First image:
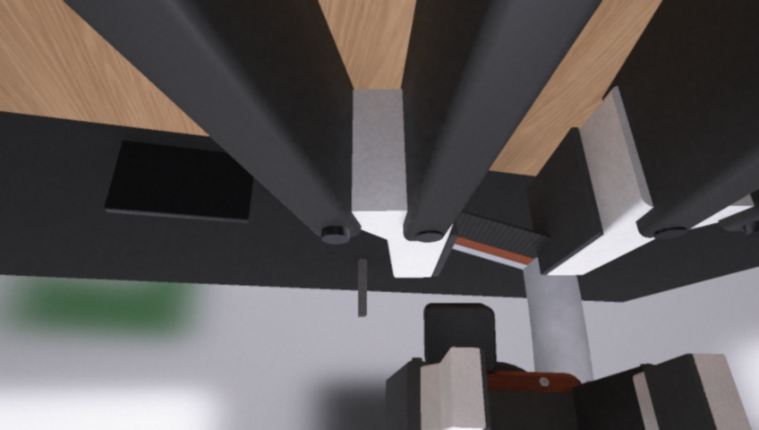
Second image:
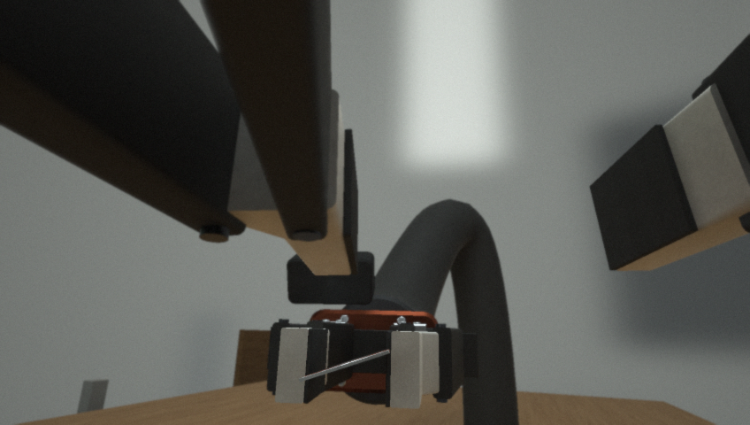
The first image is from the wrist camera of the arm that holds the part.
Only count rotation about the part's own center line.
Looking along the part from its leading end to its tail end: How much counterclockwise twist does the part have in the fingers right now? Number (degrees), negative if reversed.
19

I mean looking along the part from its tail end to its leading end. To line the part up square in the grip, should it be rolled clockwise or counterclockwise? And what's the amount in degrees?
counterclockwise, 19 degrees

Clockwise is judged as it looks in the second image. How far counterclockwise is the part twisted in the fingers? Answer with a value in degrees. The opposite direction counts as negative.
19
